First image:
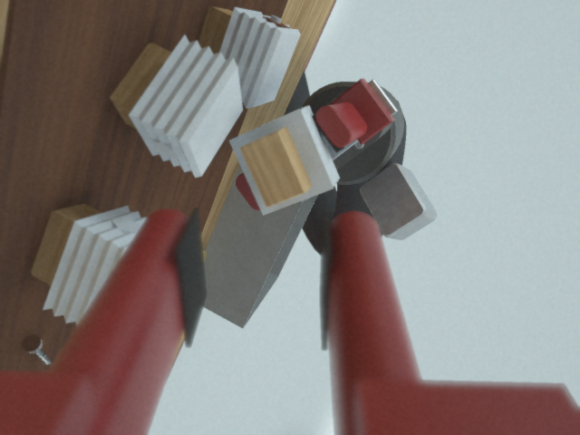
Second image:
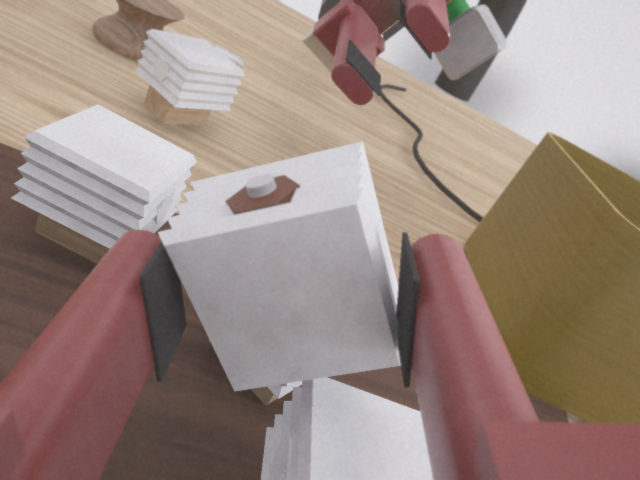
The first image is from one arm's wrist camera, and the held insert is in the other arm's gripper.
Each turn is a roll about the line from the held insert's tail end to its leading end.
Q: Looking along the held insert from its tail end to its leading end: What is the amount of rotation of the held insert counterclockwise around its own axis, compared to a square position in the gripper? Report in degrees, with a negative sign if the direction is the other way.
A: 15.3
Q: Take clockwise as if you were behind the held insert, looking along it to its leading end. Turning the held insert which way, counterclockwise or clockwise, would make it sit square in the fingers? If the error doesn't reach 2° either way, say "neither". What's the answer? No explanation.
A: Clockwise
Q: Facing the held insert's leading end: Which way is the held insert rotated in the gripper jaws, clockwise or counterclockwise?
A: Clockwise
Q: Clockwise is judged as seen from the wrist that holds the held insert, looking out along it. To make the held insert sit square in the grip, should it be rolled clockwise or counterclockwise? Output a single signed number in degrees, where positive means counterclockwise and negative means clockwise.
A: -15.3
